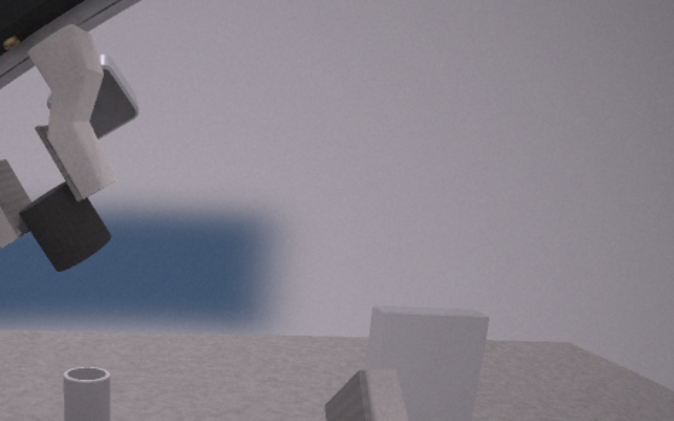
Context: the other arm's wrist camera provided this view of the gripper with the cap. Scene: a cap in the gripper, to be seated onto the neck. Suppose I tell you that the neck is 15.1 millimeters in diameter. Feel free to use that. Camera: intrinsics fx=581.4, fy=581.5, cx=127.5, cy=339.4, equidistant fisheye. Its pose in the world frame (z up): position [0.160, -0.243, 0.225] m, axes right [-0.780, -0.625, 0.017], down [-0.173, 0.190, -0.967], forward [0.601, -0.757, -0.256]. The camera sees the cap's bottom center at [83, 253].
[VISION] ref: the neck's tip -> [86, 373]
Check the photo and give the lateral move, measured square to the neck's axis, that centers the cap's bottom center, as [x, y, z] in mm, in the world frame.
[-0.7, -0.6, 0.0]

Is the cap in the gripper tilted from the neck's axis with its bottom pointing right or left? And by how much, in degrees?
32 degrees right

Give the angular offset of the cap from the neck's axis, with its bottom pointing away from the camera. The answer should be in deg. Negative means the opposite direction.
+6

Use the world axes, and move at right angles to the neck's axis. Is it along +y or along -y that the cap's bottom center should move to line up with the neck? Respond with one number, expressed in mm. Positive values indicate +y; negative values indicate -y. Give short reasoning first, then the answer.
Move right ≈ 0.9 mm, along [-0.73, -0.68, 0.00]
Move farther from the camera ≈ -0.1 mm, along [0.68, -0.73, 0.00]
y: 0.9 × -0.68 + -0.1 × -0.73 = -0.5 mm
Final answer: -0.5
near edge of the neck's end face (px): [86, 381]
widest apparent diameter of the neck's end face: 47 px
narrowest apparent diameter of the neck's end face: 15 px
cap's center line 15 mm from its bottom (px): [57, 212]
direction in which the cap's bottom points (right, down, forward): [0.51, 0.79, 0.34]
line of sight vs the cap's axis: 80 degrees
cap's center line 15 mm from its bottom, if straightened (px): [84, 204]
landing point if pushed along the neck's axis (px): [84, 373]
